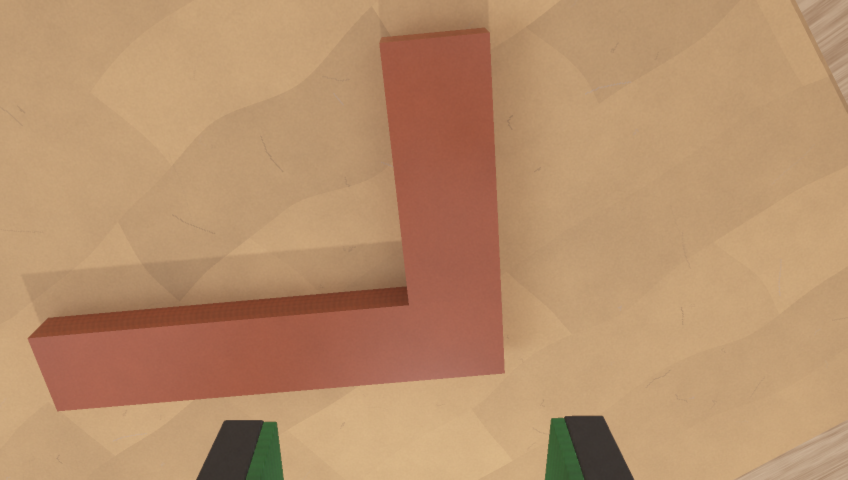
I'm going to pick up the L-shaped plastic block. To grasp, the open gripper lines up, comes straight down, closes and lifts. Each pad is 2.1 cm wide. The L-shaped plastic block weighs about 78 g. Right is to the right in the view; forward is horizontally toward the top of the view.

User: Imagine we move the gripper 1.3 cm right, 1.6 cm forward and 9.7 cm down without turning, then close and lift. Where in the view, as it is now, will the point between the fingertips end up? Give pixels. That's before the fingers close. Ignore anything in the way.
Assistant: [456, 188]

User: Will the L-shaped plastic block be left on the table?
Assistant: No.

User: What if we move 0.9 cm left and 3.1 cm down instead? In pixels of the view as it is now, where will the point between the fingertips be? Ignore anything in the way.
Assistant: [370, 362]
